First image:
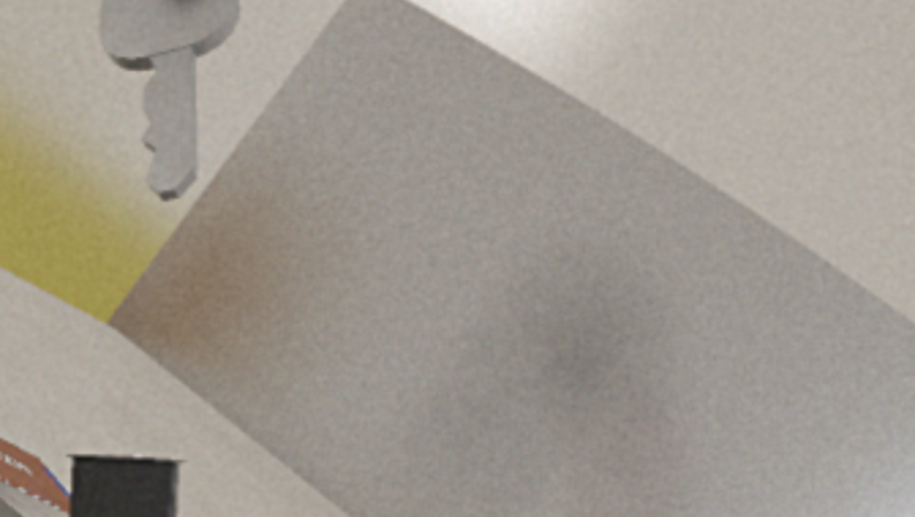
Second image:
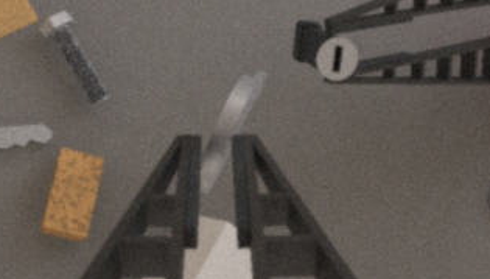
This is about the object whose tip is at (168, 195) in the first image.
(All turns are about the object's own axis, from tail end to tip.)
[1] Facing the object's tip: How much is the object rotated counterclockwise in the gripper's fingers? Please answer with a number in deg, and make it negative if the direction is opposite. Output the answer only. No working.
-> 21.9
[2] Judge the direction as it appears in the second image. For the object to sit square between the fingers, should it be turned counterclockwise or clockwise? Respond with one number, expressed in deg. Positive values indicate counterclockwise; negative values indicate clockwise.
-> 21.9
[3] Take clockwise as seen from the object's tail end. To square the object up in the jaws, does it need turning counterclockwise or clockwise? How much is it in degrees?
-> Counterclockwise, 21.9°
